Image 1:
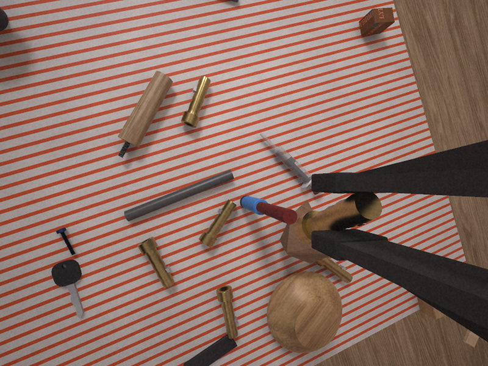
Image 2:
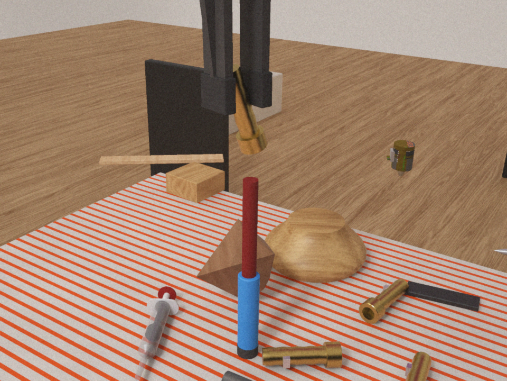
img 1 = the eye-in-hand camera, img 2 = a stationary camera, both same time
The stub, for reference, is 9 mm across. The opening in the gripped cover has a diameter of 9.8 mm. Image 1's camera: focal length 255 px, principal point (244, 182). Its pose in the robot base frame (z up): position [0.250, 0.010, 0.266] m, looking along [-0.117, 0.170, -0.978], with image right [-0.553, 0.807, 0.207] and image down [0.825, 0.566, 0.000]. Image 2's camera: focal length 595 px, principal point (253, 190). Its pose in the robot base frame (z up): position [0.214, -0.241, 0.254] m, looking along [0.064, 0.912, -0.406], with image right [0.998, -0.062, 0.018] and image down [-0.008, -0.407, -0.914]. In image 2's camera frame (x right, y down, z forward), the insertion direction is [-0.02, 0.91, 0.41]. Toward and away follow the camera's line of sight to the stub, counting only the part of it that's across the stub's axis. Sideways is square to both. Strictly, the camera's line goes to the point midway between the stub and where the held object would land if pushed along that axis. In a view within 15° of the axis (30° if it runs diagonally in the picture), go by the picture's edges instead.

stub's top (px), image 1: (290, 216)
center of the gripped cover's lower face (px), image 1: (308, 229)
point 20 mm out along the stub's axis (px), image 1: (305, 221)
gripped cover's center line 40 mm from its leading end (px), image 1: (353, 210)
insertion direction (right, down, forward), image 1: [-0.21, 0.00, 0.98]
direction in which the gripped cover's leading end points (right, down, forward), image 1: [-0.20, 0.35, 0.92]
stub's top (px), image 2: (250, 179)
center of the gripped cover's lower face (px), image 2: (254, 146)
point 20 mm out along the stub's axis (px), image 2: (251, 146)
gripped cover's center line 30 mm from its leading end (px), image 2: (239, 100)
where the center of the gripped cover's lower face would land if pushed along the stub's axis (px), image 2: (253, 176)
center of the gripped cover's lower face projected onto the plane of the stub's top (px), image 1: (295, 224)
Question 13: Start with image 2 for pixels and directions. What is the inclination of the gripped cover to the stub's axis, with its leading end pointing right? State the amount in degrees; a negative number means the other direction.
16.1
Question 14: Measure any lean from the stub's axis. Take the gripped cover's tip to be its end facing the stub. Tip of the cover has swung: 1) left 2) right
2
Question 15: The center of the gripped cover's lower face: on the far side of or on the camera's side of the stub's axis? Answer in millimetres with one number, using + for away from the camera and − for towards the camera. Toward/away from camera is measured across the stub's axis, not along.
5.1
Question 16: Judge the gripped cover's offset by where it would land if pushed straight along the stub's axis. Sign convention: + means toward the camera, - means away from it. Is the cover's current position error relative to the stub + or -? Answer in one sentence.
The error is -.
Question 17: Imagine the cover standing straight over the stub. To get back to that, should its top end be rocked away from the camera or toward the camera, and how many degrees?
Away from the camera, 12.7 degrees.
